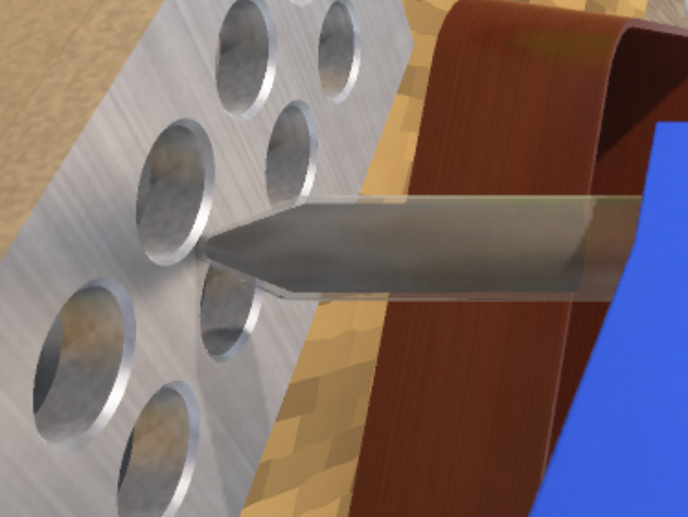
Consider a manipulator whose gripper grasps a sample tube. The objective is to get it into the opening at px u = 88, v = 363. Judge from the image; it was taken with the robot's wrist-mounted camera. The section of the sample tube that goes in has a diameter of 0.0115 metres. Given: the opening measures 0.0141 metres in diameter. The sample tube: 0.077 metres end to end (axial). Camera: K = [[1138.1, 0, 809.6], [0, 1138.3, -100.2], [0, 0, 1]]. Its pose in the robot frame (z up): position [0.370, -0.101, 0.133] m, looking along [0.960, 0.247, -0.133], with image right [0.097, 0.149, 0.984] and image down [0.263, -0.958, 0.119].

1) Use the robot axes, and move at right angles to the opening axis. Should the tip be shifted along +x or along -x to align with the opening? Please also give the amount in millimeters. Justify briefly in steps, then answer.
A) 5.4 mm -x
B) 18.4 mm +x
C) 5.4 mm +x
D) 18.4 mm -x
Move toward the bottom of the picture ≈ 11.4 mm, along [-0.07, -0.99, 0.15]
Move to the far side ≈ -17.8 mm, along [0.99, -0.09, -0.09]
x: 11.4 × -0.07 + -17.8 × 0.99 = -18.4 mm
So: D
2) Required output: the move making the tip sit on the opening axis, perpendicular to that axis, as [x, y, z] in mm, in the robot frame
[-18.5, -9.7, 3.4]
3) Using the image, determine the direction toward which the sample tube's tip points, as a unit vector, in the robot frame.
[-0.10, -0.15, -0.98]
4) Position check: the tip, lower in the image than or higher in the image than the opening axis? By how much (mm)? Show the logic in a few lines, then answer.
Tip at (203, 247), opening at (88, 363)
Gap along the axis ≈ 0.2 mm
Pushed straight in, it lands at (202, 247)
Its miss has a component of 117.4 px toward the top of the picture
Scale that way ≈ 10.3 px/mm
Offset = 117.4 / 10.3 = 11.4 mm
So: Higher, 11.4 mm
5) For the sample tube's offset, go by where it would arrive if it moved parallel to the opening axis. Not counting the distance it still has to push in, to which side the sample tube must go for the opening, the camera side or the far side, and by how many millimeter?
To the camera side, 17.8 mm.
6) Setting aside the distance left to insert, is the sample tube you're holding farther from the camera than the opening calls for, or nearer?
Farther
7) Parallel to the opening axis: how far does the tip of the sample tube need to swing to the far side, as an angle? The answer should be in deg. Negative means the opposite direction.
0
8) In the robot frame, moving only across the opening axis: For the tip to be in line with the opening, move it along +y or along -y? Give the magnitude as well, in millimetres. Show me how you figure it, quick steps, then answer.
Move toward the bottom of the picture ≈ 11.4 mm, along [-0.07, -0.99, 0.15]
Move to the far side ≈ -17.8 mm, along [0.99, -0.09, -0.09]
y: 11.4 × -0.99 + -17.8 × -0.09 = -9.7 mm
So: -y, 9.7 mm
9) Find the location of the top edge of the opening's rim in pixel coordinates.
(103, 285)
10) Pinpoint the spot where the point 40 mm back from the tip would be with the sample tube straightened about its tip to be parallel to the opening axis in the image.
(555, 249)
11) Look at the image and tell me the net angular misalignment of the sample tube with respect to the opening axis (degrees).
1 degree
